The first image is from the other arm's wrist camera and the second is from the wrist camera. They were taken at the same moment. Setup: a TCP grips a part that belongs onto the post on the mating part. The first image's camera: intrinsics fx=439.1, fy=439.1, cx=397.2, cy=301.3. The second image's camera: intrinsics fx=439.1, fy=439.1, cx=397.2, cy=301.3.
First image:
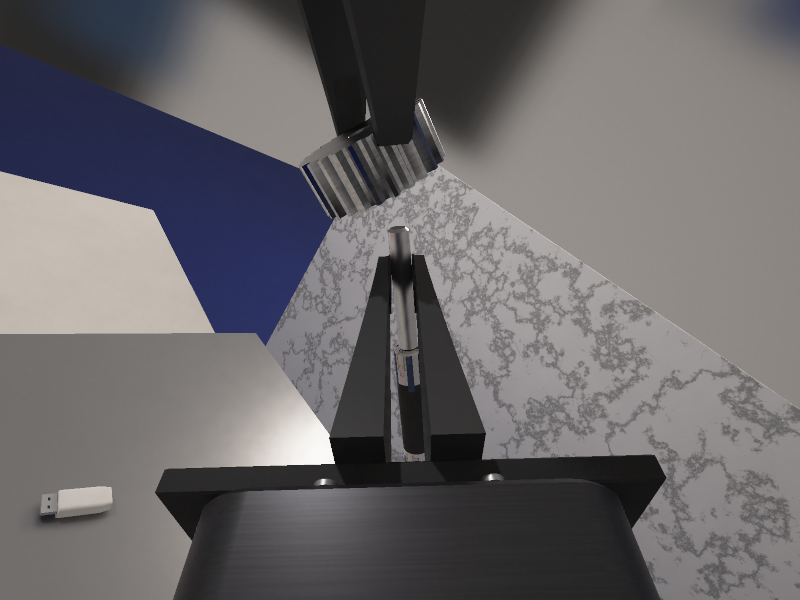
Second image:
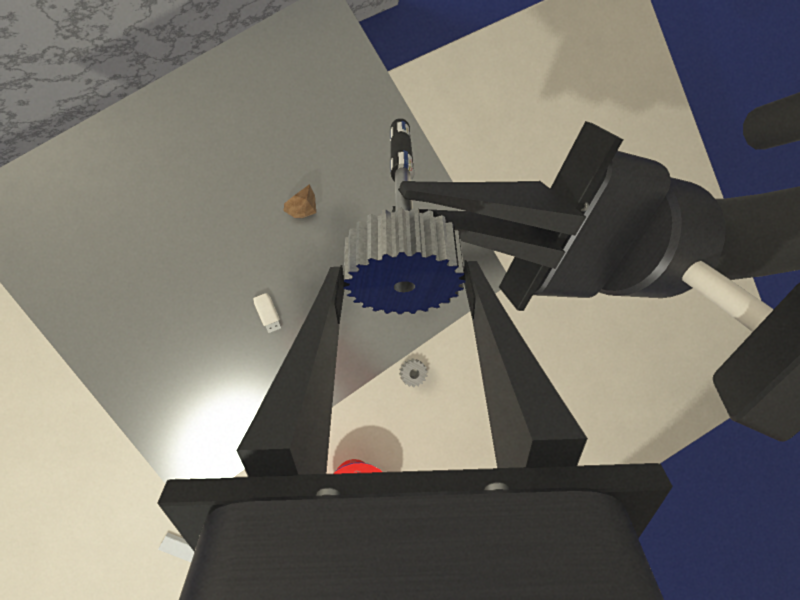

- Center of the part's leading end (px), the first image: (384, 183)
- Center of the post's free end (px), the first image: (398, 227)
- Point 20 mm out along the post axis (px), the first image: (393, 171)
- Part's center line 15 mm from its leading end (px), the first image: (364, 143)
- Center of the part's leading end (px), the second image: (402, 245)
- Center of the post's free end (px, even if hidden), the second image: (404, 220)
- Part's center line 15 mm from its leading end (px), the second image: (404, 277)
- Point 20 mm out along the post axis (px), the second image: (406, 244)
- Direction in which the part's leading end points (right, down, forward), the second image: [-0.03, -0.88, 0.48]
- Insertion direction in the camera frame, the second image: [-0.01, -0.62, 0.78]
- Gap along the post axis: 16.1 mm
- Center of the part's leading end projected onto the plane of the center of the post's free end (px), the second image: (401, 226)
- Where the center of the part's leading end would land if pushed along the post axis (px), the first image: (389, 228)
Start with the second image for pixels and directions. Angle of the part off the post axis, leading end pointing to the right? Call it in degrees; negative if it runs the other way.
0
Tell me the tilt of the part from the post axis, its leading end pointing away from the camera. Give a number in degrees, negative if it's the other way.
-23
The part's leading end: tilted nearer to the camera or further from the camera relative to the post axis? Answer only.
Nearer
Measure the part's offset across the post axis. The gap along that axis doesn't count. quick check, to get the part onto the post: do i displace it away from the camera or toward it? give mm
toward the camera, 3.0 mm
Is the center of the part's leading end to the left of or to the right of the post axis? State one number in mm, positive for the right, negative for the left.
-1.5
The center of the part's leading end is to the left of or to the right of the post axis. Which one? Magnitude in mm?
Left, 1.5 mm
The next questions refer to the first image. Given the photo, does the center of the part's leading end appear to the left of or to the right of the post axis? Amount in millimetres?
Left, 3.3 mm
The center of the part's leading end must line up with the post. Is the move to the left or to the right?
Right
